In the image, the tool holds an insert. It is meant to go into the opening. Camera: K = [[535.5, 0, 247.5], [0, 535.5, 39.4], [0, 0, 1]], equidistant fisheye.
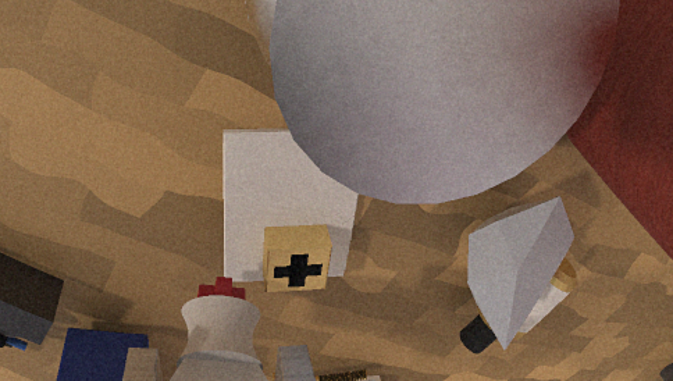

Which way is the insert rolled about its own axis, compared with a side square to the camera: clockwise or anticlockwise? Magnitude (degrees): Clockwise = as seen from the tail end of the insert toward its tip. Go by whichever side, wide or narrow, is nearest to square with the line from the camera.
clockwise, 6 deg
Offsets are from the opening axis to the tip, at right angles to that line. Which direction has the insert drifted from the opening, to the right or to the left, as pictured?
It has drifted to the left.
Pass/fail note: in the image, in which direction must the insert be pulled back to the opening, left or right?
Right
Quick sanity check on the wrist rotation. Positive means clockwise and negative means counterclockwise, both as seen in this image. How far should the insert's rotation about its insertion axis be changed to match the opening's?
-7°
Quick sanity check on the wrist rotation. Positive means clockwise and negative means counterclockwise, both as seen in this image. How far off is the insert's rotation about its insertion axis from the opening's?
7°
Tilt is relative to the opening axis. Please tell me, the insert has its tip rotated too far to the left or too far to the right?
Too far to the right.
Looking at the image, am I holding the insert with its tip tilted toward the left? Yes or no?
No
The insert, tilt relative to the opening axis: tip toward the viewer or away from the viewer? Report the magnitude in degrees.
toward, 2 deg
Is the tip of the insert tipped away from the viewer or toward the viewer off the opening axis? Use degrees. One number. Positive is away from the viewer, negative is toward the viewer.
-2
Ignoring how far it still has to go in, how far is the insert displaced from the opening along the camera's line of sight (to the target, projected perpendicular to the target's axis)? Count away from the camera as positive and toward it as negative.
+3.8 mm
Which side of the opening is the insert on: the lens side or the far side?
the far side
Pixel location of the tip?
(221, 290)
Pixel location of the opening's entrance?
(298, 271)
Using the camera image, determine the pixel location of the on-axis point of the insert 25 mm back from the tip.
(219, 372)
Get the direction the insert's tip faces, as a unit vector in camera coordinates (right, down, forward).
[-0.02, -0.40, 0.92]
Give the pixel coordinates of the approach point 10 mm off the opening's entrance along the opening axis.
(303, 300)
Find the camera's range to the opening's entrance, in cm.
13.9 cm
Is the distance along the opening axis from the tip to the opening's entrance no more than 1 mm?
yes
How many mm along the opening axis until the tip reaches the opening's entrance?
0.4 mm
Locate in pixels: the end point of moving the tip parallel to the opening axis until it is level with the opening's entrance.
(221, 289)
